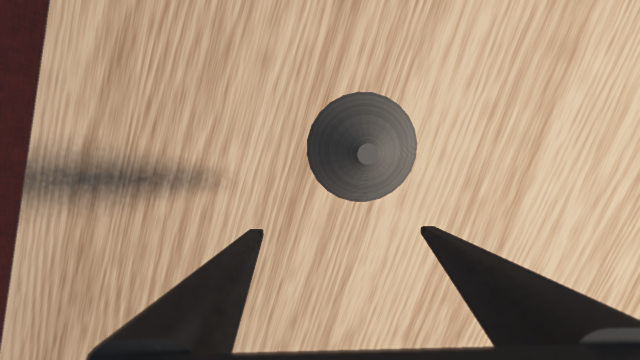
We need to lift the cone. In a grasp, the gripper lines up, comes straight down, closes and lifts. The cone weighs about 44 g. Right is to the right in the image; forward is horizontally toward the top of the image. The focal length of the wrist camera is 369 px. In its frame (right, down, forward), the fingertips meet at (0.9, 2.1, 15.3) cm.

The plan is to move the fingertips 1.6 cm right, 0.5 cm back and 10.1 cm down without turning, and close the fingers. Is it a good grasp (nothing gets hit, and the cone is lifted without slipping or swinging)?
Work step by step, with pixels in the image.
Open fingertips: (305, 188) and (399, 186)
Their height above the table: 0.7 cm
Way in: clear.
The fingers overlap it by 0.5 cm from their tips.
They meet a corner or a slope.
That's too steep for friction to hold.
Answer: No.

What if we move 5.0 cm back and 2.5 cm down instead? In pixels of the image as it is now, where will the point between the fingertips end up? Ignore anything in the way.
(337, 307)

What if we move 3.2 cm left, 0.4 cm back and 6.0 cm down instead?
(278, 201)
